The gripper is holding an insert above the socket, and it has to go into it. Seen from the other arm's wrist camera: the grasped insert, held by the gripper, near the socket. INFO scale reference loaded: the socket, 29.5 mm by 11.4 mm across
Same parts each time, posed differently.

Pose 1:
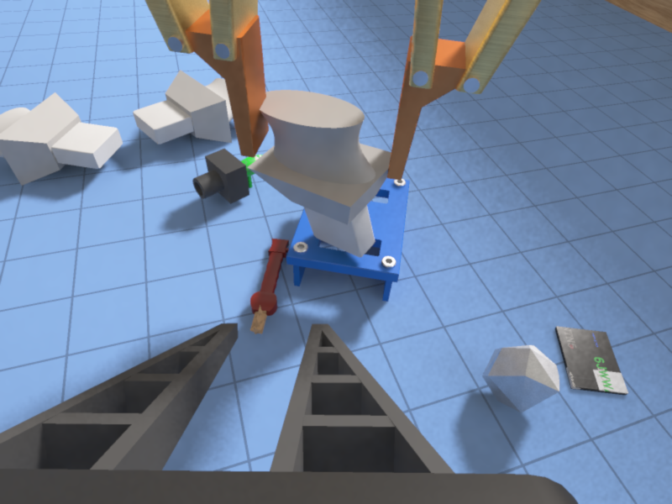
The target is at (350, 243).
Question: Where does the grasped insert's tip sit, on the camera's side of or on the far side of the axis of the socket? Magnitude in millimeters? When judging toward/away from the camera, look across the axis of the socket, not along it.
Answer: camera's side, 2.1 mm
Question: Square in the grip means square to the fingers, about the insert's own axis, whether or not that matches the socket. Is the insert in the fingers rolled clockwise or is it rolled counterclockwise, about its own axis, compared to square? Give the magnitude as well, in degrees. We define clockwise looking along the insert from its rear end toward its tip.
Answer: clockwise, 29°
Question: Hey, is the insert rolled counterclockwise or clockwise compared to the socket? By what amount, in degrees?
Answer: clockwise, 29°

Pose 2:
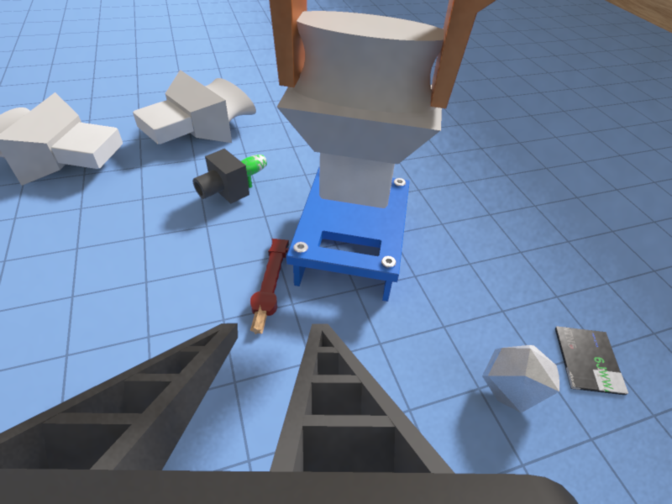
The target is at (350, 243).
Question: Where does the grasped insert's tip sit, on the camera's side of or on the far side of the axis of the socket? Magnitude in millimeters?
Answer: 0.0 mm
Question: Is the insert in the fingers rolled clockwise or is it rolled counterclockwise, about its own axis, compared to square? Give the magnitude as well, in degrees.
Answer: 0°
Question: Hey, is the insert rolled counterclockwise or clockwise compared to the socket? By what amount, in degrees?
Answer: 0°

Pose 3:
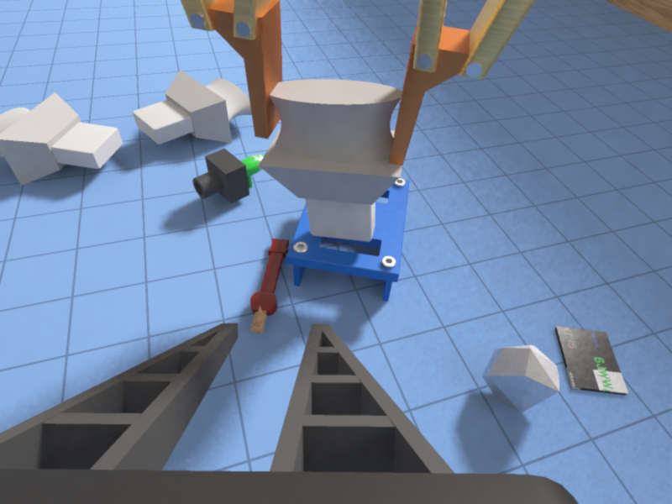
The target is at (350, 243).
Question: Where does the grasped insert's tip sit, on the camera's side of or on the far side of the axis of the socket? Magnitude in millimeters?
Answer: far side, 2.8 mm
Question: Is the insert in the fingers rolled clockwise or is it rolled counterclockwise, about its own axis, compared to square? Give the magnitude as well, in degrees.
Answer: 0°
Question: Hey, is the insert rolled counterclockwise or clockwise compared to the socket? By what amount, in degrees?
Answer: clockwise, 3°

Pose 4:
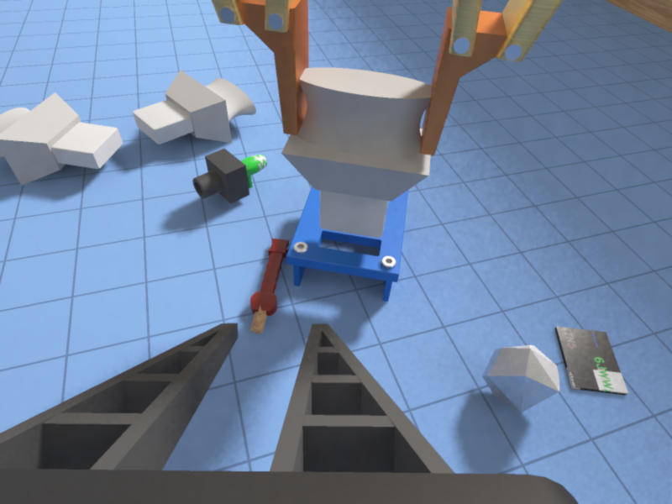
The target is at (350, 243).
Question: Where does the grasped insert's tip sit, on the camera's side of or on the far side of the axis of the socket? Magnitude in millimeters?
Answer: far side, 2.2 mm
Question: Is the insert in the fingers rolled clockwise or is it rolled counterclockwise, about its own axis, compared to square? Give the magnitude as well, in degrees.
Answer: 0°
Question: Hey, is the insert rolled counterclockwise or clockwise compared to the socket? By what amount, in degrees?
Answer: 0°

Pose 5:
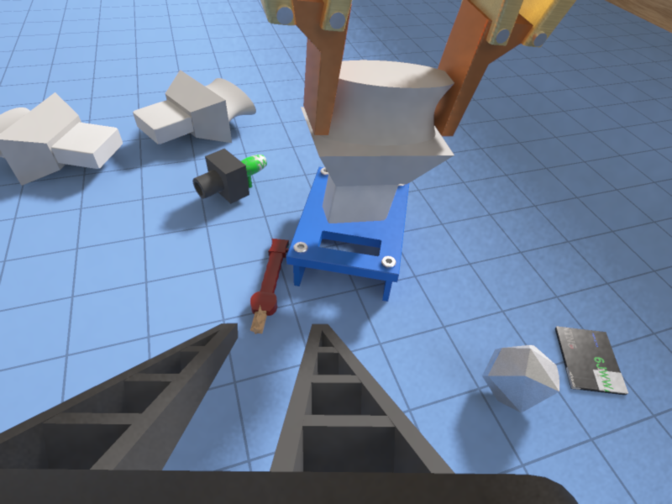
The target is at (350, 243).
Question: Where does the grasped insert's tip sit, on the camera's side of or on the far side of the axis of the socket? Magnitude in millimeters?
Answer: far side, 7.6 mm
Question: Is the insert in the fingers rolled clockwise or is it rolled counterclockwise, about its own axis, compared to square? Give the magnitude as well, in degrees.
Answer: 0°
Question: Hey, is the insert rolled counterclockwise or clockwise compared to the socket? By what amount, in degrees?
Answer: counterclockwise, 25°

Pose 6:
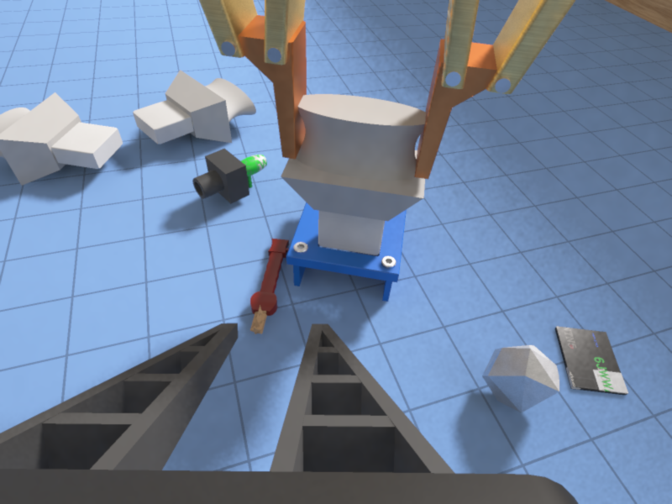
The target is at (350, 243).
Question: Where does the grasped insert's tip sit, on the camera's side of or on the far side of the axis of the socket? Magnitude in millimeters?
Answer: 0.0 mm
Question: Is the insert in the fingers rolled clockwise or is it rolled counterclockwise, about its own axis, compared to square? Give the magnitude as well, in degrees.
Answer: 0°
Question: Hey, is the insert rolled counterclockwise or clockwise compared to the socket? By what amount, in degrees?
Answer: 0°

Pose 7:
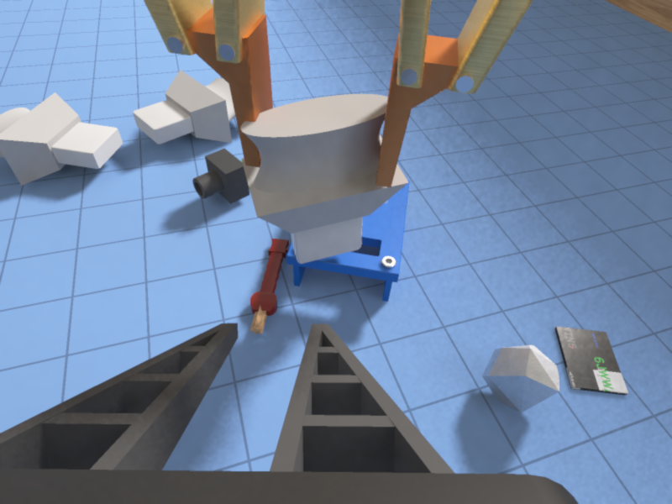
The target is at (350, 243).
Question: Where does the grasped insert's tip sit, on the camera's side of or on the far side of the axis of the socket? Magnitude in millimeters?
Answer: camera's side, 10.8 mm
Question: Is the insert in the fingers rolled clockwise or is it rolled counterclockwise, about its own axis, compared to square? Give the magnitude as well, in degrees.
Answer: counterclockwise, 28°
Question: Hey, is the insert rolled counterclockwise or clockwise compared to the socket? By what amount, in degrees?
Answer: counterclockwise, 28°

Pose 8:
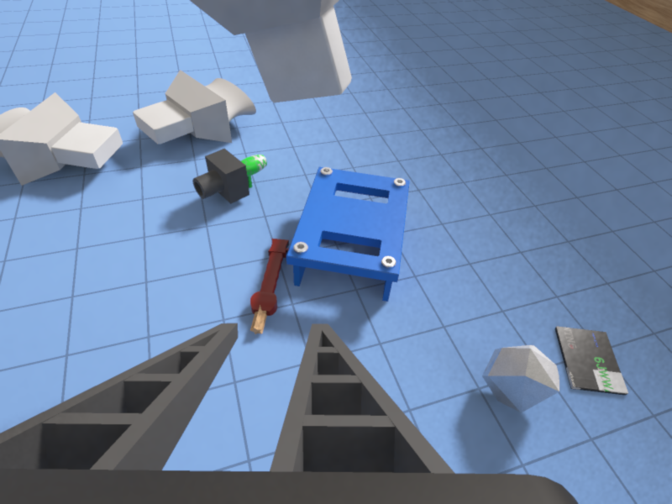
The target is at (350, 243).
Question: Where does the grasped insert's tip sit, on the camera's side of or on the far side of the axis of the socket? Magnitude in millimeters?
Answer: far side, 3.5 mm
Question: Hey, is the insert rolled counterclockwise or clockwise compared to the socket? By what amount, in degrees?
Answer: clockwise, 10°
